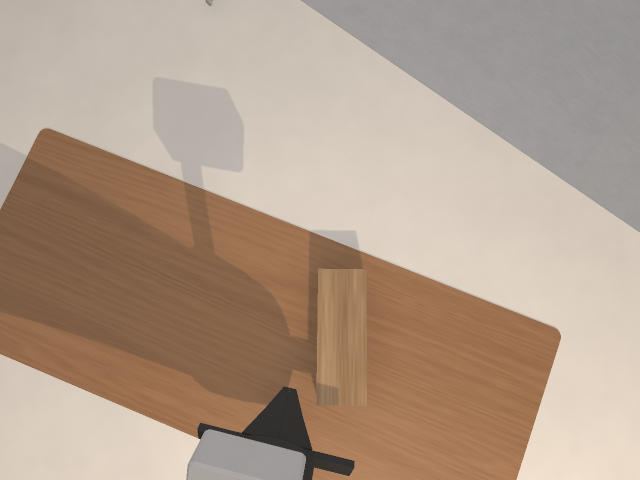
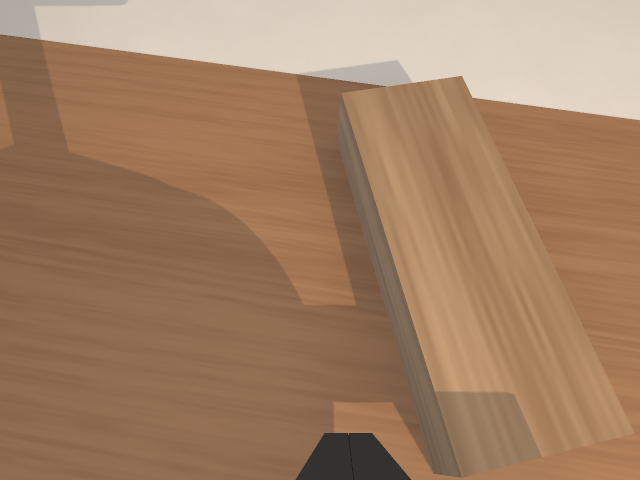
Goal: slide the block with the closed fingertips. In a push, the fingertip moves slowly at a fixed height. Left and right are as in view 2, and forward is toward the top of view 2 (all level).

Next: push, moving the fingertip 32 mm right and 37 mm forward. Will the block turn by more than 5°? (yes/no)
yes
